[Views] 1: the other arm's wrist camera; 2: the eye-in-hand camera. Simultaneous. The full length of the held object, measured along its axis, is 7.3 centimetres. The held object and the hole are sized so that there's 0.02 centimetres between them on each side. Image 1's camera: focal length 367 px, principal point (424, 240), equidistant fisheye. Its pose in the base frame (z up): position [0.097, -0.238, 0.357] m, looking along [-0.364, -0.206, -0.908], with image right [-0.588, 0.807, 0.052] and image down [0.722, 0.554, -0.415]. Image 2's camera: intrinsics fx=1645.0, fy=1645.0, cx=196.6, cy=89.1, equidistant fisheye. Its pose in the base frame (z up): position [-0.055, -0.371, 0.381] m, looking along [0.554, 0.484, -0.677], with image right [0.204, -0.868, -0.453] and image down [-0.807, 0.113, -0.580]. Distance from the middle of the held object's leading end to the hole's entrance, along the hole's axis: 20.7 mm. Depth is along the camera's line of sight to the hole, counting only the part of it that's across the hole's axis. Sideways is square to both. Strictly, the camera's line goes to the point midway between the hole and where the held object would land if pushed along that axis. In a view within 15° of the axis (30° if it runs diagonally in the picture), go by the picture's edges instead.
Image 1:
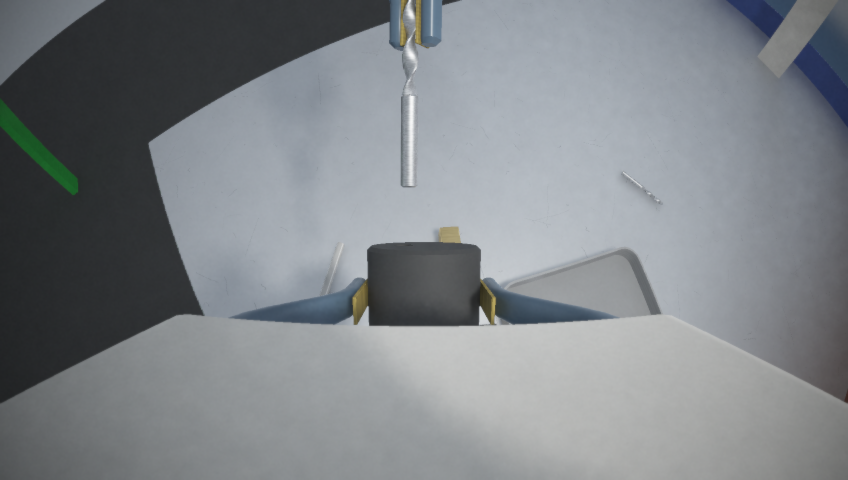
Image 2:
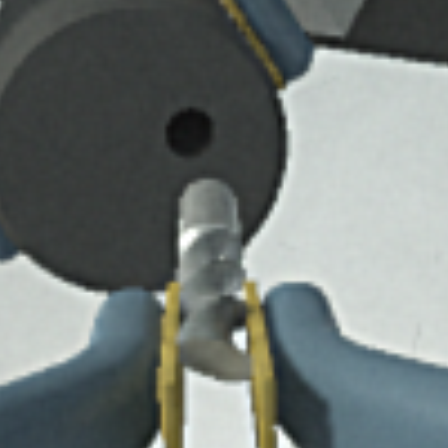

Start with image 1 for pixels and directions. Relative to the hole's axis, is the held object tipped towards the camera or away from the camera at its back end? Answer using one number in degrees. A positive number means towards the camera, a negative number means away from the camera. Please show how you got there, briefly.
Leading end at (409, 186)
50 mm back along its center line: (410, 49)
If it were straight, that would be at (409, 58)
The difference has a component of 10.5 px towards the camera
At about 1.12 px/mm, that's 10.5 / 1.12 = 9.4 mm
Its back end leans asin(9.4 / 50) = 11° that way, so its leading end points away from the camera
Final answer: 11
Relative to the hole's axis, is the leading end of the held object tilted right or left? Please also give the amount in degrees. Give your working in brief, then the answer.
Leading end at (409, 186)
50 mm back along its center line: (410, 49)
If it were straight, that would be at (409, 58)
The difference has a component of 0.5 px right
At about 2.73 px/mm, that's 0.5 / 2.73 = 0.2 mm
Its back end leans asin(0.2 / 50) = 0° that way
Final answer: 0°
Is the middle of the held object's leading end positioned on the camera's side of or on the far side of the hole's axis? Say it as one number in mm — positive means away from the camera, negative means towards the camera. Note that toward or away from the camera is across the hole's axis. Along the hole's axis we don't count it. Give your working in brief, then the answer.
Image 1: leading end at (409, 186), hole at (403, 245)
Image 2: leading end at (208, 205), hole at (190, 133)
Let g be the gap along the axis, d the offset away from image 1's camera, and s the offset to the right in image 1
s ≈ 1.9 mm
In image 1 it looks 20.9 mm out along the axis: 1.0 g + 0.08 d = 20.9
In image 2 it looks 8.3 mm out along the axis: 0.28 g + 0.94 d + 0.21 s = 8.3
Solving: g = 20.7 mm, d = 2.2 mm
Final answer: 2.2
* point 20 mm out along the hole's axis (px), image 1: (403, 188)
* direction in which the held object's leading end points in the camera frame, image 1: [-0.01, 0.97, 0.25]
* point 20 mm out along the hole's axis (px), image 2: (209, 178)
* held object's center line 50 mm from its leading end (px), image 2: (212, 293)
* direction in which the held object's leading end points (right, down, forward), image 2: [0.00, -0.08, 1.00]
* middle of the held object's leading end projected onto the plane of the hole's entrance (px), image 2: (188, 156)
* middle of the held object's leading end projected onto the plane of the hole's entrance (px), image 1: (409, 244)
